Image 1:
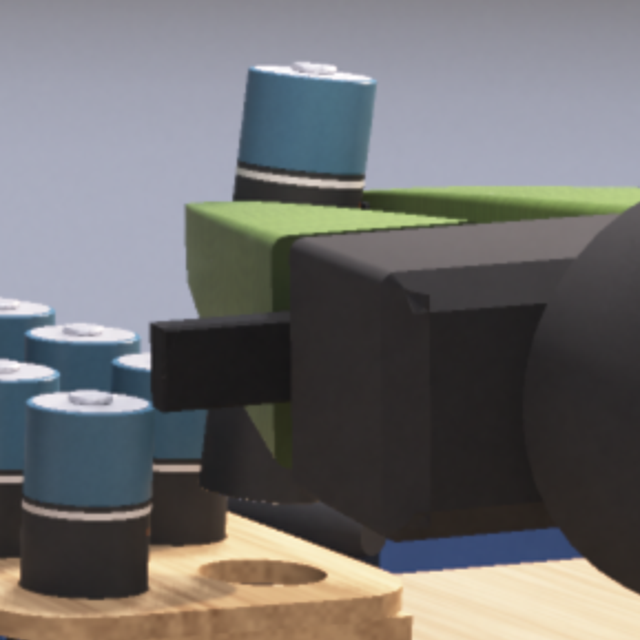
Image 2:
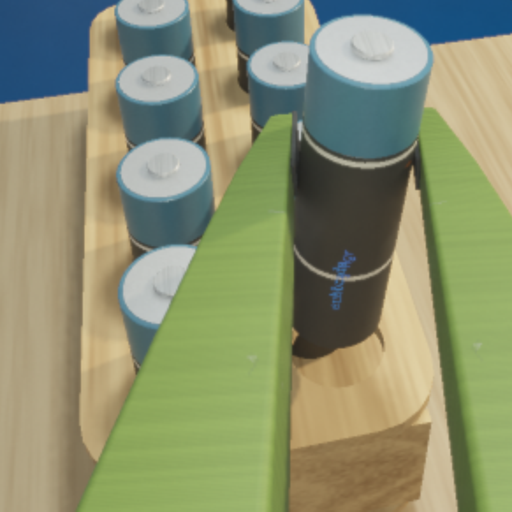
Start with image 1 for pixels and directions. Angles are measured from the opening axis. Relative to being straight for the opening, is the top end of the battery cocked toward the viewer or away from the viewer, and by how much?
Away from the viewer, 2°
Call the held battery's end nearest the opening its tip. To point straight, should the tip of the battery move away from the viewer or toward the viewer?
away
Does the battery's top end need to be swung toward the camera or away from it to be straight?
The top end needs to be swung toward the camera.
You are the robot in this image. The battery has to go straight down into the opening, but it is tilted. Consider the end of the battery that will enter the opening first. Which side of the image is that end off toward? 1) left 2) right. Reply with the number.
1
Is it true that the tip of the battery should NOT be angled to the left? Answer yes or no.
yes
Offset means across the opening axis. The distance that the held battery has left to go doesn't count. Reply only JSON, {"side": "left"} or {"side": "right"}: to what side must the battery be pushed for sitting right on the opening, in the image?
{"side": "right"}
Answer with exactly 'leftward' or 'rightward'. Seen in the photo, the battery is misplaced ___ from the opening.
leftward
